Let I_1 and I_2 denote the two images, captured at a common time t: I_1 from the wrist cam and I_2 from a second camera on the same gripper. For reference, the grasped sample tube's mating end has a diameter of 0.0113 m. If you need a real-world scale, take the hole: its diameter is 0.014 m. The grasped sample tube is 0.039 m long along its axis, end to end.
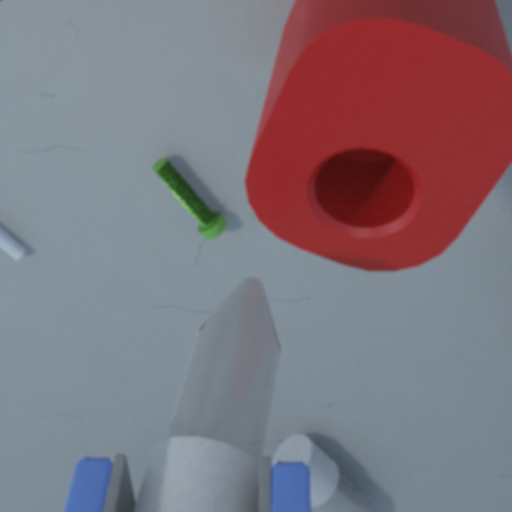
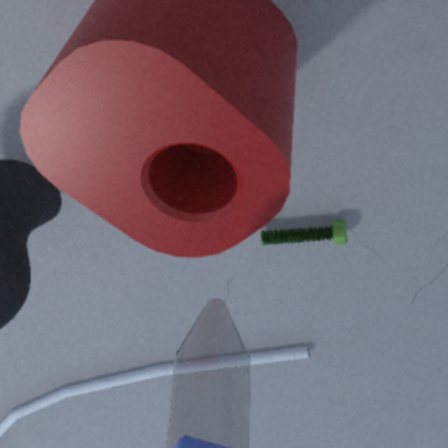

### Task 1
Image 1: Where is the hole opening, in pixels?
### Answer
(363, 194)
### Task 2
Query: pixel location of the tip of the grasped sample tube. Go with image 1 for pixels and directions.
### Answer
(253, 283)
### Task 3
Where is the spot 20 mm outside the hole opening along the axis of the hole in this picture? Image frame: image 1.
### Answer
(359, 301)
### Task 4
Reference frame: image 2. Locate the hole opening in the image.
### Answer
(191, 184)
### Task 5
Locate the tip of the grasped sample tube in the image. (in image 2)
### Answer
(216, 303)
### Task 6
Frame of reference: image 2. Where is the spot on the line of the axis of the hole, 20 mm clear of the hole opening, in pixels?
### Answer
(168, 282)
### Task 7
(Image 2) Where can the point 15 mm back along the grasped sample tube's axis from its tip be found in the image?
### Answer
(210, 389)
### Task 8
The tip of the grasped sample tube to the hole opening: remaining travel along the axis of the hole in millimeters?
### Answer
8.4 mm
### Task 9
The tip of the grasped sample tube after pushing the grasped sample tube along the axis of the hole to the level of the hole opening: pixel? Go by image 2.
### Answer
(222, 265)
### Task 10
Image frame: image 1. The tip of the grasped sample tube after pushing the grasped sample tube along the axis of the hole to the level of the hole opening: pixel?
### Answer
(261, 243)
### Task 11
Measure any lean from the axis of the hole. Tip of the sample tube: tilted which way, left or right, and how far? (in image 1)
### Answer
2° to the right
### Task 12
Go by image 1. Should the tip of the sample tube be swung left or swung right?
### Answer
It should be swung left.
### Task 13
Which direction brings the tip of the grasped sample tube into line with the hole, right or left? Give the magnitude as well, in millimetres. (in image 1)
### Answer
13.7 mm right
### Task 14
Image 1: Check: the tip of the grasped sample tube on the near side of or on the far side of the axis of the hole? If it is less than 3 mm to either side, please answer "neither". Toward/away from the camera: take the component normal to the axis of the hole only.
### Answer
Far side
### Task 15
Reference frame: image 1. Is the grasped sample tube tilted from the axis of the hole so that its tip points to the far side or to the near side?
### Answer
Near side
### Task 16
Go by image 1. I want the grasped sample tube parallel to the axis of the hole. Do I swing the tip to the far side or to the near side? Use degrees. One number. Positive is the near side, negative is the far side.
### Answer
-6
